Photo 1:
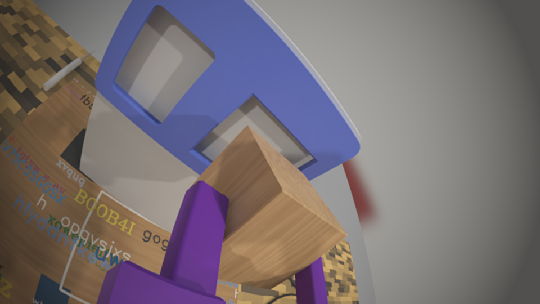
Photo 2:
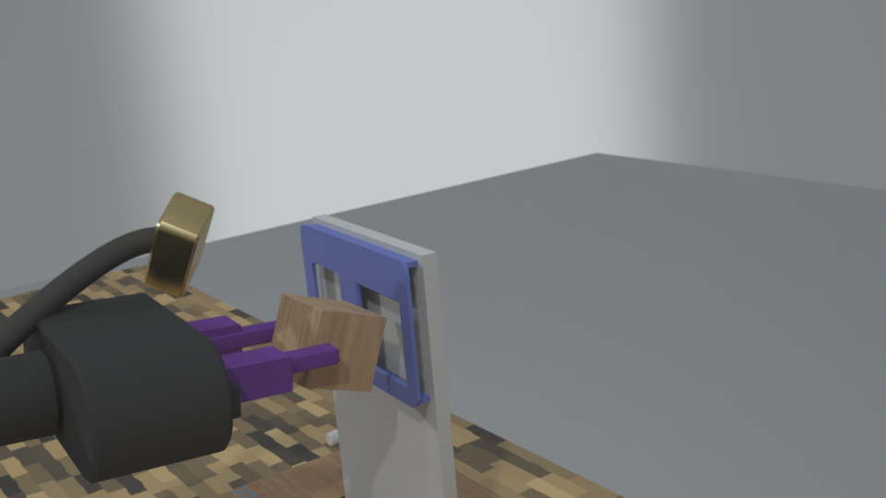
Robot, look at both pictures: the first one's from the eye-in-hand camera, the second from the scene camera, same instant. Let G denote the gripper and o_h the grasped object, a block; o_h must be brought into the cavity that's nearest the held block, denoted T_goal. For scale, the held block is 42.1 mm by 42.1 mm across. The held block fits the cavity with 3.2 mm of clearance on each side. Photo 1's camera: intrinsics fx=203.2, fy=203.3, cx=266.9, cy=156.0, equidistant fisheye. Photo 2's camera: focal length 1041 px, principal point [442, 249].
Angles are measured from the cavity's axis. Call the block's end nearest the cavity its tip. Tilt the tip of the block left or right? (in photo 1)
Right
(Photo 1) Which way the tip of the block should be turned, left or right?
It should be turned to the right.
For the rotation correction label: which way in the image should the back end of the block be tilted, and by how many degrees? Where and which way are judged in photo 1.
Left, 17°
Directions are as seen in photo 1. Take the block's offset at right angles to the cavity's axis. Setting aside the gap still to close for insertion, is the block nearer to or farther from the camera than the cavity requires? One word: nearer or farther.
farther
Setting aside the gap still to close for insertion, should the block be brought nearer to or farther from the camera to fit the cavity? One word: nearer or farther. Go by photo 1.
nearer
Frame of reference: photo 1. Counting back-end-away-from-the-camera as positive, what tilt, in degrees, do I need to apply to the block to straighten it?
14 degrees
